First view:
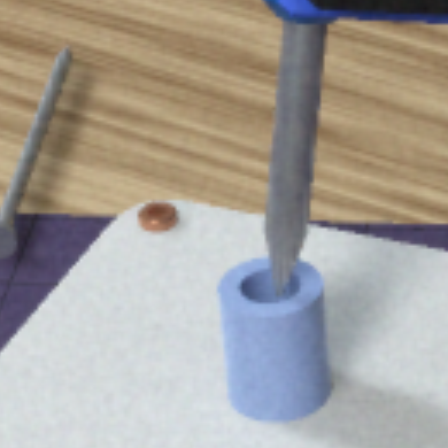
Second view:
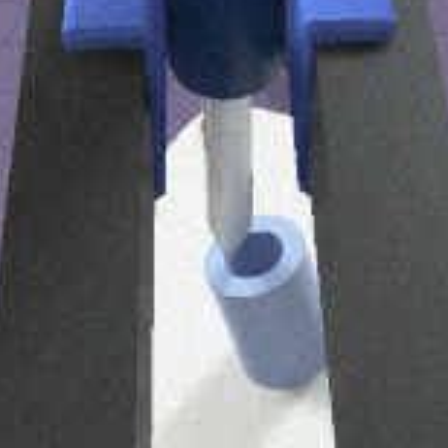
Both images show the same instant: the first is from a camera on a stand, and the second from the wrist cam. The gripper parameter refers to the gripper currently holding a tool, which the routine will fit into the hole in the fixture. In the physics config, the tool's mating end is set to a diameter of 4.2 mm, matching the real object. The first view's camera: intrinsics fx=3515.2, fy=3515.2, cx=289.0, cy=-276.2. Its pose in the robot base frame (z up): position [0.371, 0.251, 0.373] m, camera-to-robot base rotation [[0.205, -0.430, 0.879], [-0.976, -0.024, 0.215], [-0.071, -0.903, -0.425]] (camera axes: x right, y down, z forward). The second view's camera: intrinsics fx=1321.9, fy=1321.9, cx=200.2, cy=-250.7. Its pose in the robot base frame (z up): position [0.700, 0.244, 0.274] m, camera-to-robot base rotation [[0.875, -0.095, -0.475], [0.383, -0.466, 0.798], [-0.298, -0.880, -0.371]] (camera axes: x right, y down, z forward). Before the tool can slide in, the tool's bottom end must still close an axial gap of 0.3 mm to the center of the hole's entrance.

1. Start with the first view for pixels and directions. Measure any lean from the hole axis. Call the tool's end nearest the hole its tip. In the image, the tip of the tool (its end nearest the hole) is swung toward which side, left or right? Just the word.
left
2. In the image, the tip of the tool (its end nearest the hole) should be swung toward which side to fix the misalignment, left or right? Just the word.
right
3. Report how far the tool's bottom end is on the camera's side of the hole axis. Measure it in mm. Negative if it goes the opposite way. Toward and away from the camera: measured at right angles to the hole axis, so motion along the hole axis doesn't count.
2.1
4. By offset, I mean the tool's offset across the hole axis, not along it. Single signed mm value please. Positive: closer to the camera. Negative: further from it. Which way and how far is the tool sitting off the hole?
2.1
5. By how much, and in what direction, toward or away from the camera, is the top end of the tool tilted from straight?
17° away from the camera
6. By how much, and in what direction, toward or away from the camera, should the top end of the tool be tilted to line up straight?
17° toward the camera
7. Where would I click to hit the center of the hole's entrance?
(270, 286)
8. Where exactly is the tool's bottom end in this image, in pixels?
(279, 295)
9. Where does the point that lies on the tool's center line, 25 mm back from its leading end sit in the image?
(304, 36)
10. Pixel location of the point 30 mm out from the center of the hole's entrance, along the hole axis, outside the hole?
(246, 10)
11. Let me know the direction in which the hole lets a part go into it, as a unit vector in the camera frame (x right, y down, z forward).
[0.07, 0.90, 0.42]
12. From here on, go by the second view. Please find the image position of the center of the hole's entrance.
(253, 254)
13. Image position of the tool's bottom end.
(230, 261)
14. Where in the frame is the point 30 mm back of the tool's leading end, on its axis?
(225, 42)
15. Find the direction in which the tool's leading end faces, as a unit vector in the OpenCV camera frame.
[0.03, 0.81, 0.58]
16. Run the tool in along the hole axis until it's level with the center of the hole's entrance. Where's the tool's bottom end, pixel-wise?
(231, 263)
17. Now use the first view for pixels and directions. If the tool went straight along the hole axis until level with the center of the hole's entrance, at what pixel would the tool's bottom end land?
(279, 298)
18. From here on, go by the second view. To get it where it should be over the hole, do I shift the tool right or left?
right
